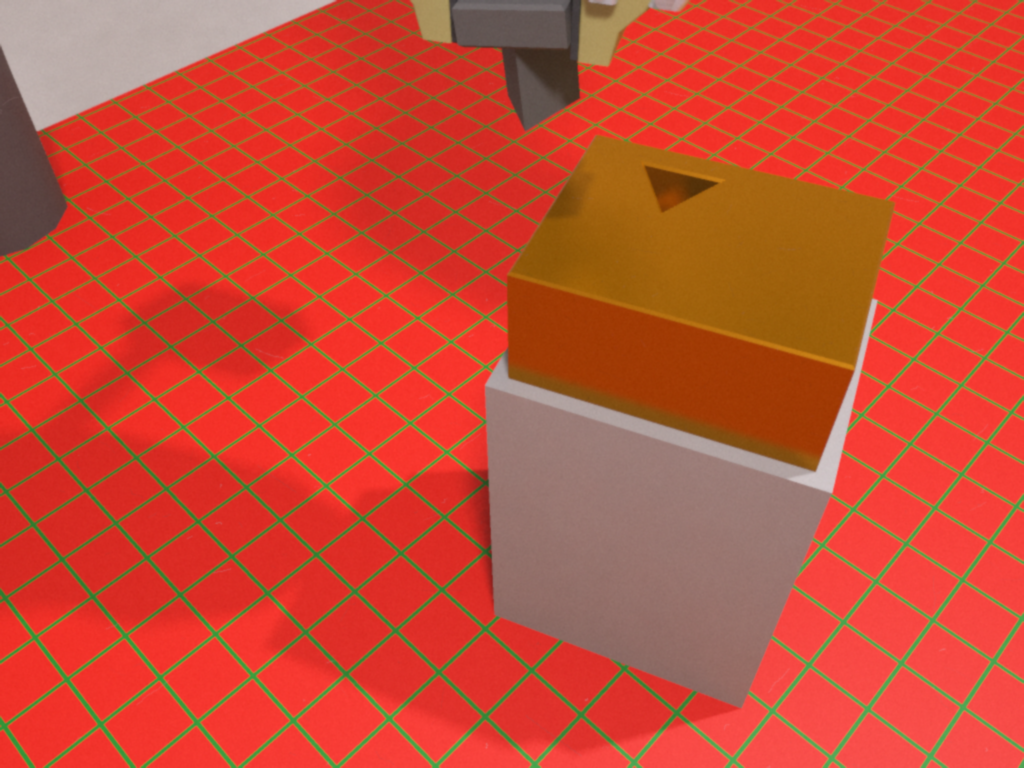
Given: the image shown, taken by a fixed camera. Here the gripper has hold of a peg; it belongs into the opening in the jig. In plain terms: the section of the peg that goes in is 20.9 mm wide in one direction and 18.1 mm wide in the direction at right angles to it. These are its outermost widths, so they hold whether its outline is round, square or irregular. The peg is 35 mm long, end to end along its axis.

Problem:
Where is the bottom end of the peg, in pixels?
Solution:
(537, 108)
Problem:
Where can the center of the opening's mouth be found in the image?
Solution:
(675, 184)
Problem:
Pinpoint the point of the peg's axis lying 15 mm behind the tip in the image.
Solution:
(531, 56)
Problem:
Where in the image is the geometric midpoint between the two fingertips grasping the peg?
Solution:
(525, 31)
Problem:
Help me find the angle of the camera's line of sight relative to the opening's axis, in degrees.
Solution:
55
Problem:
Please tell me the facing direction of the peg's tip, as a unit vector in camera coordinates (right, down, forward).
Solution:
[0.12, 0.69, 0.71]
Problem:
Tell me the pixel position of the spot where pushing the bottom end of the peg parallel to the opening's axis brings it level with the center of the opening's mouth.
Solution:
(537, 148)
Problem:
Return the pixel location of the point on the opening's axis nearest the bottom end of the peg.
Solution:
(681, 142)
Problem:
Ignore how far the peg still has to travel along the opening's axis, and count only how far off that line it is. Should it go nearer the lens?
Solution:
Yes
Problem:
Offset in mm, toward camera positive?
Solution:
-12.6 mm
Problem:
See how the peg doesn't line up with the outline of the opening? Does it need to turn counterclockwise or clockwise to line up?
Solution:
clockwise
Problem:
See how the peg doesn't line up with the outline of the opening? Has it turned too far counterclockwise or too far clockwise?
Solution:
counterclockwise
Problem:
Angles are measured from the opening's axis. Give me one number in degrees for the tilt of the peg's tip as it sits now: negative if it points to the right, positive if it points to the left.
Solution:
-7°
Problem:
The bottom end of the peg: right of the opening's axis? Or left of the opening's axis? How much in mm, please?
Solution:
38.7 mm left
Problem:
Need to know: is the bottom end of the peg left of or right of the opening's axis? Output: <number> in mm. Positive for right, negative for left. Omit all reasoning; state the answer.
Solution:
-38.7
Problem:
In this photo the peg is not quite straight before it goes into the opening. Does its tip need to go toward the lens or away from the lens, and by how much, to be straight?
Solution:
Away from the lens, 2°
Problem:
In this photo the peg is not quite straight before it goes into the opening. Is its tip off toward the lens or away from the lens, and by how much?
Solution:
Toward the lens, 2°
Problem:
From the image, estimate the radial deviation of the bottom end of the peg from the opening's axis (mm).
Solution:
40.7
